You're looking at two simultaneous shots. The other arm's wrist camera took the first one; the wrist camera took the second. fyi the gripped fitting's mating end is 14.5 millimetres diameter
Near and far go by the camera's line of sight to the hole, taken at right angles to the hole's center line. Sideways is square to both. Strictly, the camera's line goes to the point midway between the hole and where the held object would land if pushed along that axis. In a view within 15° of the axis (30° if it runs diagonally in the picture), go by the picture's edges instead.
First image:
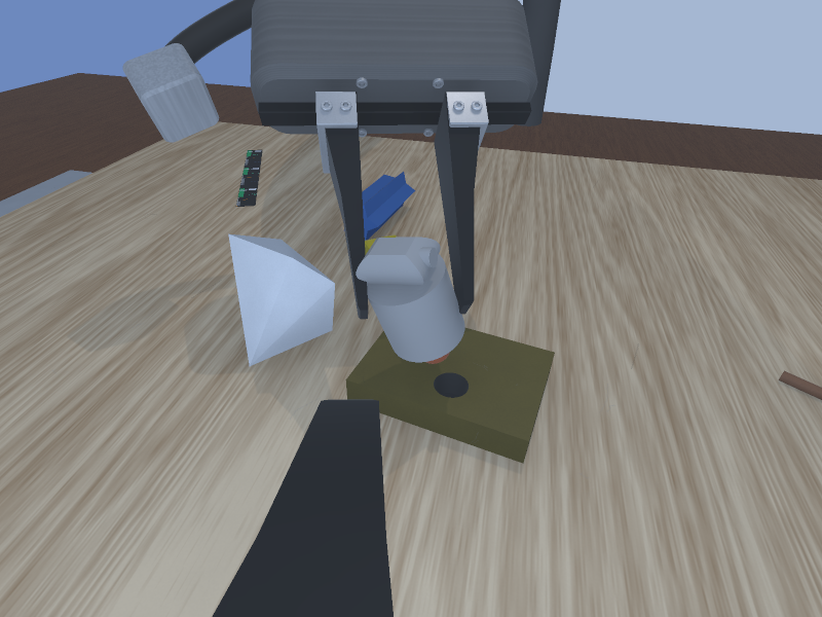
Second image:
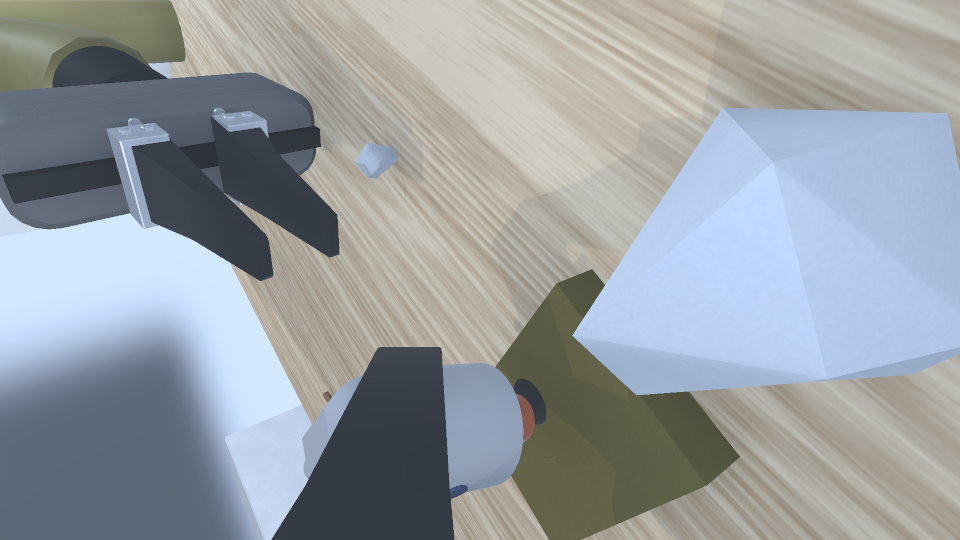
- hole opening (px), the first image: x=451, y=384
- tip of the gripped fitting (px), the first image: x=435, y=352
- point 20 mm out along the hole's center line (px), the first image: x=454, y=352
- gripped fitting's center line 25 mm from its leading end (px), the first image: x=420, y=315
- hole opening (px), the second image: x=529, y=401
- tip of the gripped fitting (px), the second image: x=518, y=418
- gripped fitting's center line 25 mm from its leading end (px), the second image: x=451, y=427
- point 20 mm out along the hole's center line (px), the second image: x=482, y=427
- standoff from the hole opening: 12.9 mm
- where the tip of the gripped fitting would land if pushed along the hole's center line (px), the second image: x=549, y=401
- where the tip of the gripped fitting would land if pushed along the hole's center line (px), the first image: x=434, y=372
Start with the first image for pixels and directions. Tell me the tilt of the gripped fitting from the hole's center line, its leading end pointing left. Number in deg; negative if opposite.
-18
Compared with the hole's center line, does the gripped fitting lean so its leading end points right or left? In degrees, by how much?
18° right
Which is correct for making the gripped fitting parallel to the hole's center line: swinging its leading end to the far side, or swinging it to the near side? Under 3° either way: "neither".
near side
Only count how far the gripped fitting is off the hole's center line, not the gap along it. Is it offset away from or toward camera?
Away
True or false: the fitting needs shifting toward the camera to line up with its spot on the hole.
True
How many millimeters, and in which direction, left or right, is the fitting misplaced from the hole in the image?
8.6 mm, left
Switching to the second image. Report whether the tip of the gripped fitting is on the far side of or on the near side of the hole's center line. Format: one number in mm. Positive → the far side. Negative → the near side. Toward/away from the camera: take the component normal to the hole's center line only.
-10.9
